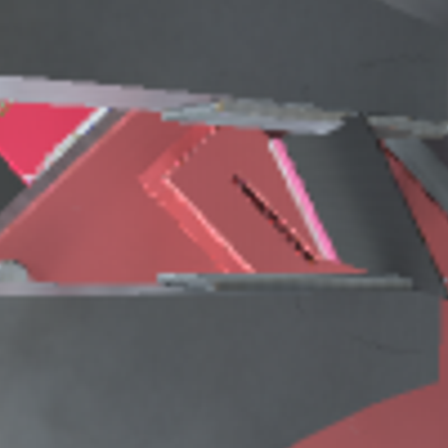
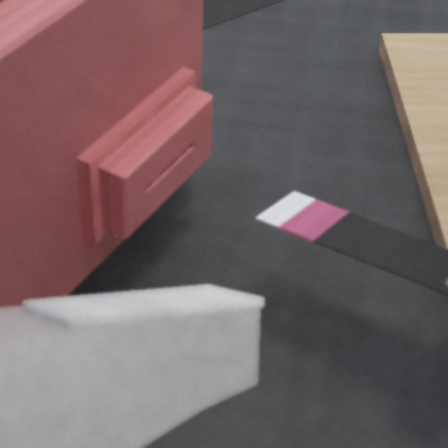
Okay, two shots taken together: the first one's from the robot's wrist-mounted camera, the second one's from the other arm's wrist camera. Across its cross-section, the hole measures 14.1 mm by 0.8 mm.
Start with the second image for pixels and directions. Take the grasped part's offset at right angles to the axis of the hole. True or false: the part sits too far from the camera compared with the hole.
True
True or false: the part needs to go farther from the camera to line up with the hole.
False
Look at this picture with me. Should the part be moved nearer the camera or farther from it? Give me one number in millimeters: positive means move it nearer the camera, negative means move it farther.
+2 mm
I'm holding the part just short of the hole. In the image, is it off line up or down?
up
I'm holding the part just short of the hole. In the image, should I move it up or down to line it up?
down
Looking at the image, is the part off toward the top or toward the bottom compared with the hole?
It's off toward the top of the image.
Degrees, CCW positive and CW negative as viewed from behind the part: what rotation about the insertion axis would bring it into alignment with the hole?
16.8°
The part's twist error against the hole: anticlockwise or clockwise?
The twist error is clockwise.
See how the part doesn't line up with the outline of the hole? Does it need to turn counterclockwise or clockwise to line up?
counterclockwise
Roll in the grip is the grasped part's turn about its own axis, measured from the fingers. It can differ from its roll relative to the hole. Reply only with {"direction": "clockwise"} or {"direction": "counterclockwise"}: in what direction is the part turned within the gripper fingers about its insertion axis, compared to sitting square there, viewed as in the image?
{"direction": "counterclockwise"}
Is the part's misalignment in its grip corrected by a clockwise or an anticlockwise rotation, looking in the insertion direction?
Clockwise
